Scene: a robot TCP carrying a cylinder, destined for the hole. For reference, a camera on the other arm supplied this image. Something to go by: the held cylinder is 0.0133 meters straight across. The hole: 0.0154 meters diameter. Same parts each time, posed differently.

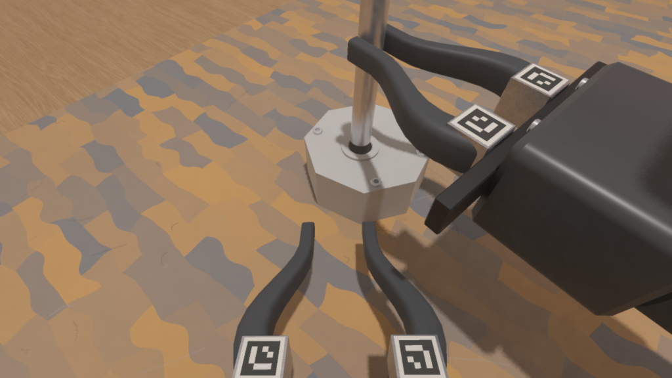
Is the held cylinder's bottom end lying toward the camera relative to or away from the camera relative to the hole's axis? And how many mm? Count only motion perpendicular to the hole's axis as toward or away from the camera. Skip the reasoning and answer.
away, 3 mm

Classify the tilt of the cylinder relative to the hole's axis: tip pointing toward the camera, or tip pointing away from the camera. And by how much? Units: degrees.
0 degrees
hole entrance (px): [360, 145]
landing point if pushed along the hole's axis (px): [360, 142]
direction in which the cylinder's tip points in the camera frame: [-0.02, 0.62, 0.79]
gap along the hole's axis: 2 mm

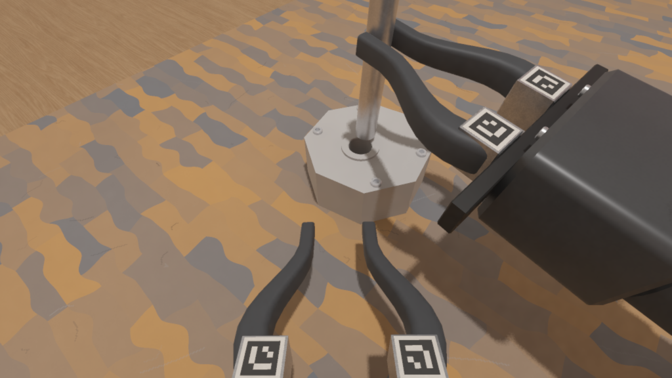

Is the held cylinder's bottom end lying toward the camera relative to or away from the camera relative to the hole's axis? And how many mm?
away, 7 mm

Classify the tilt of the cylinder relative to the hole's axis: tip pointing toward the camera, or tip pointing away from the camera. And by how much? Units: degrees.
away, 1 degree
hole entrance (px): [360, 145]
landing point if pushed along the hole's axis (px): [364, 138]
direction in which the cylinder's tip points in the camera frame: [-0.03, 0.60, 0.80]
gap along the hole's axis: 3 mm

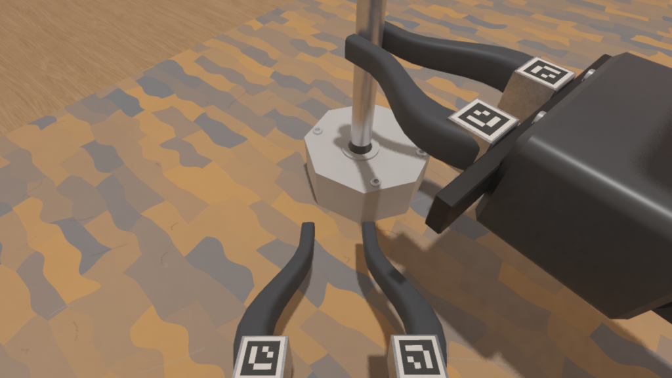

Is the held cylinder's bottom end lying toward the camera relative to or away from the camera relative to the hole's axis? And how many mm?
0 mm

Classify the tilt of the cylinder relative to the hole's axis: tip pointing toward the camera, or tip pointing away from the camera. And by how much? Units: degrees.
0 degrees
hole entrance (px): [360, 145]
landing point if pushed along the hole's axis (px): [360, 145]
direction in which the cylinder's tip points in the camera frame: [0.00, 0.62, 0.78]
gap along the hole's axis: 4 mm

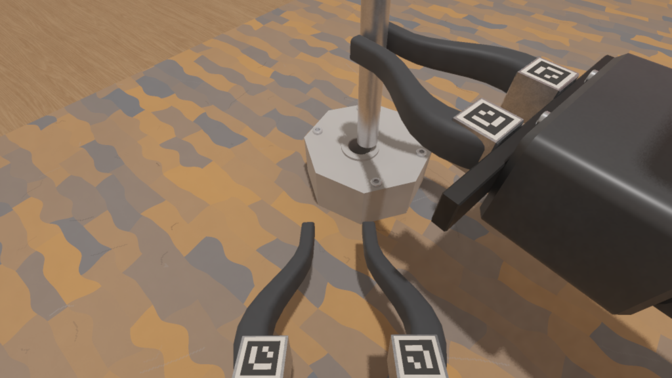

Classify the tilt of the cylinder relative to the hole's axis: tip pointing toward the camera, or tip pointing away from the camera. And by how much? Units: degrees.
toward, 2 degrees
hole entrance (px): [360, 145]
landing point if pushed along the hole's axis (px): [366, 146]
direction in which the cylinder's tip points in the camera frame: [0.03, 0.64, 0.76]
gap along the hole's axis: 3 mm

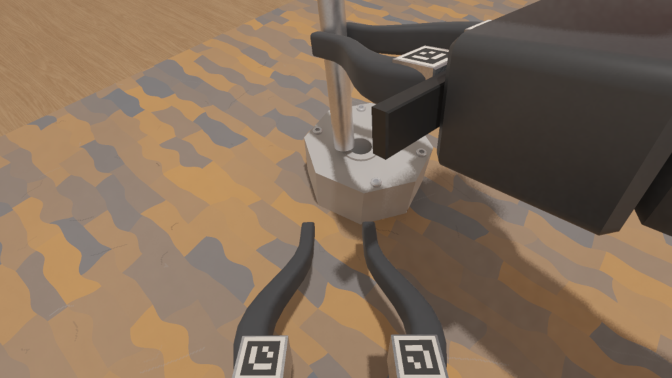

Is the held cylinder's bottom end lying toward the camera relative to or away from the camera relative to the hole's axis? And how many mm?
toward, 4 mm

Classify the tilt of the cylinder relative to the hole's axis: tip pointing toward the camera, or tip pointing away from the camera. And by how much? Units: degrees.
toward, 12 degrees
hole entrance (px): [360, 145]
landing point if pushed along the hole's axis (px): [344, 149]
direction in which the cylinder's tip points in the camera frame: [0.10, 0.77, 0.63]
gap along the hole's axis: 1 mm

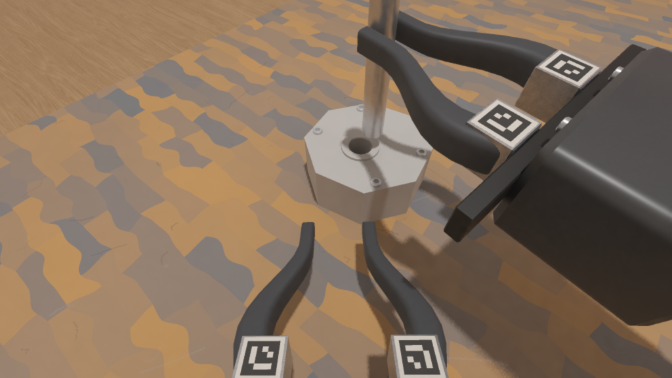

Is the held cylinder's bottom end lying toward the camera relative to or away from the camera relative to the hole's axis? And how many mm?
away, 3 mm

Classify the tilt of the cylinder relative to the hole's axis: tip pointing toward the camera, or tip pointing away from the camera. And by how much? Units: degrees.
away, 4 degrees
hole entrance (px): [360, 145]
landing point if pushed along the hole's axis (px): [371, 143]
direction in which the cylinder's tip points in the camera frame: [0.03, 0.56, 0.83]
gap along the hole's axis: 10 mm

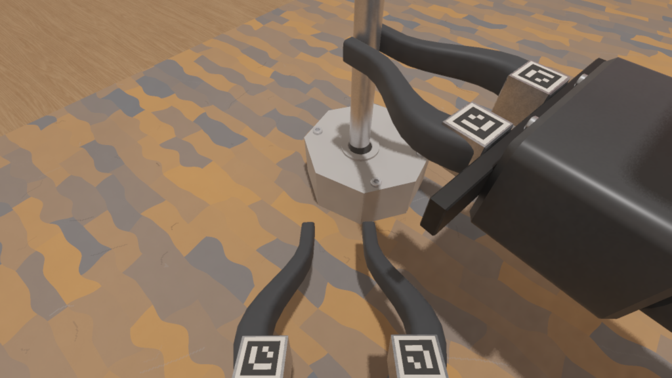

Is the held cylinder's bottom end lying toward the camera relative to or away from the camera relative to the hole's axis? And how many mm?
0 mm

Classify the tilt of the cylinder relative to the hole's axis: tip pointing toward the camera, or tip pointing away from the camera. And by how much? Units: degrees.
0 degrees
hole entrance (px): [360, 145]
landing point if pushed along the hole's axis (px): [359, 145]
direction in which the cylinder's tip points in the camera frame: [0.00, 0.62, 0.78]
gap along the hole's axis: 2 mm

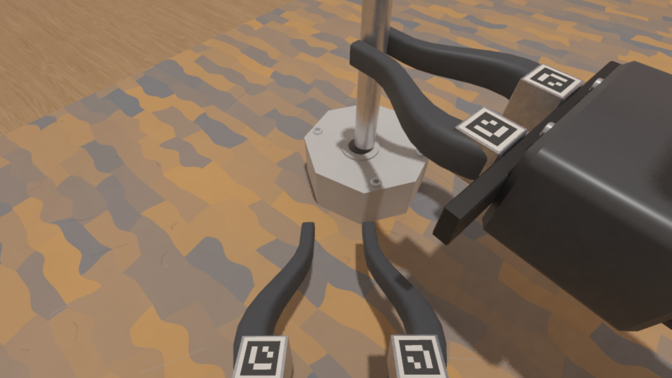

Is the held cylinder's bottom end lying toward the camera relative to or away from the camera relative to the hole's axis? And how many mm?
toward, 1 mm

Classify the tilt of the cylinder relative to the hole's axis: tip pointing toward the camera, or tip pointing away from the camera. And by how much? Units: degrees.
away, 1 degree
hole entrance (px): [360, 145]
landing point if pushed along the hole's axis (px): [364, 146]
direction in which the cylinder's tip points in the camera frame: [0.01, 0.60, 0.80]
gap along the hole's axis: 3 mm
